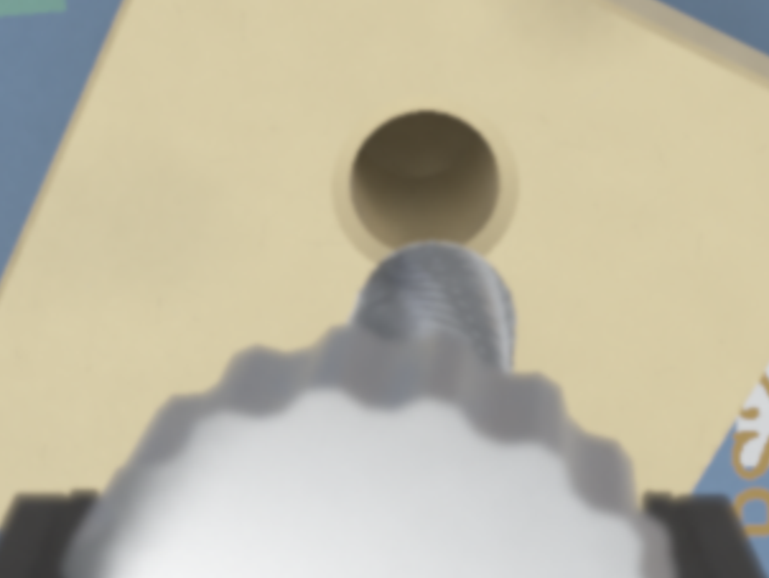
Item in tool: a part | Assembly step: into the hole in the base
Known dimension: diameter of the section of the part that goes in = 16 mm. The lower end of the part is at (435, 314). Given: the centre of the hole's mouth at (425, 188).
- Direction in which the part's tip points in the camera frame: [0.13, -0.33, 0.94]
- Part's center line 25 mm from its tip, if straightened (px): (447, 412)

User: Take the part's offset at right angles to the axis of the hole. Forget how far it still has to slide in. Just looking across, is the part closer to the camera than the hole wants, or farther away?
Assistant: farther away

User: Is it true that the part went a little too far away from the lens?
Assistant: Yes

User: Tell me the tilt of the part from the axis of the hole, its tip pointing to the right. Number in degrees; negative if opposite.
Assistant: 6

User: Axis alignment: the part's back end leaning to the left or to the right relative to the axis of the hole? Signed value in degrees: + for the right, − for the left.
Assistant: -6
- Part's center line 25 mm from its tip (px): (415, 413)

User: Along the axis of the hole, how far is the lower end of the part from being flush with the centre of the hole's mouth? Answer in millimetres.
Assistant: Can't tell exactly when looking along the axis: about 25 to 45 mm. A side view would settle it.
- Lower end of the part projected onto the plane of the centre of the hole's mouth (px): (425, 231)
